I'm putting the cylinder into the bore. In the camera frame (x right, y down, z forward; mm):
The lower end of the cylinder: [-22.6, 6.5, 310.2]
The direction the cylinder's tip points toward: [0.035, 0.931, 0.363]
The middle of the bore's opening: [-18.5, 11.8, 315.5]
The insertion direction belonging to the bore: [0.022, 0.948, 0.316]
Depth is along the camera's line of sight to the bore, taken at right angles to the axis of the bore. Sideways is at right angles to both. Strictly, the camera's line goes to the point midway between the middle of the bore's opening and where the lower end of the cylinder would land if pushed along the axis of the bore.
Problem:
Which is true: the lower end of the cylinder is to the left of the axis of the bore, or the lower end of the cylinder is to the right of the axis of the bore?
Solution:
Left

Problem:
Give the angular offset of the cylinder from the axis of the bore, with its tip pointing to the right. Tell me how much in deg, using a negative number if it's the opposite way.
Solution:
1

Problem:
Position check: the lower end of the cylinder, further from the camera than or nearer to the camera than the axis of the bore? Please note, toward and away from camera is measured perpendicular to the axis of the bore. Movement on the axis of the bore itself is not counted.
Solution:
Nearer

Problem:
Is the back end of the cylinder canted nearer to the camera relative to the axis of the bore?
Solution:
Yes
